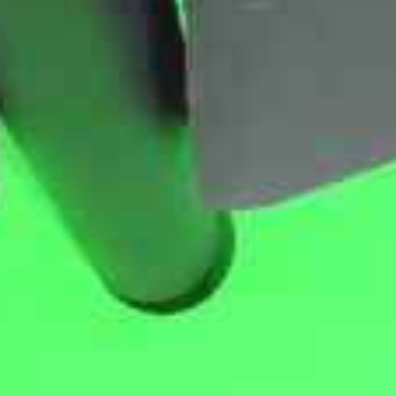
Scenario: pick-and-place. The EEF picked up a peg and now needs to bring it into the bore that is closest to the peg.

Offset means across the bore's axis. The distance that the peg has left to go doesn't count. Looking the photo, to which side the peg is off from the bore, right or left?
Left
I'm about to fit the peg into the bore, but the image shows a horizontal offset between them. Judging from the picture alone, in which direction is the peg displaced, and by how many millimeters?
Left, 0.9 mm.
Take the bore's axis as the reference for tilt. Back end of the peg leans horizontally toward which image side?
Left
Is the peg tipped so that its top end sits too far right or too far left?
left
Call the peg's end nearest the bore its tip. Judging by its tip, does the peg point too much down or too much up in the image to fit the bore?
down
